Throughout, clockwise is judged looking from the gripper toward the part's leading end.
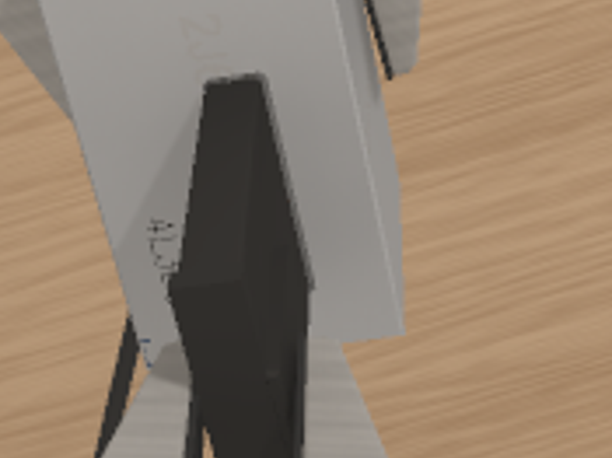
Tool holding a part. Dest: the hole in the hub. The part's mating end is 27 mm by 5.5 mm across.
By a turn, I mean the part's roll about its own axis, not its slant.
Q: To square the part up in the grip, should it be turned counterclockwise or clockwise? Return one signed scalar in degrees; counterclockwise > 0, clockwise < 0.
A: -9

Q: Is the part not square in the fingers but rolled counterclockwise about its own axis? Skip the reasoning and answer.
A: Yes

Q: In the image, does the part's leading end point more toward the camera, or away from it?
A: Away
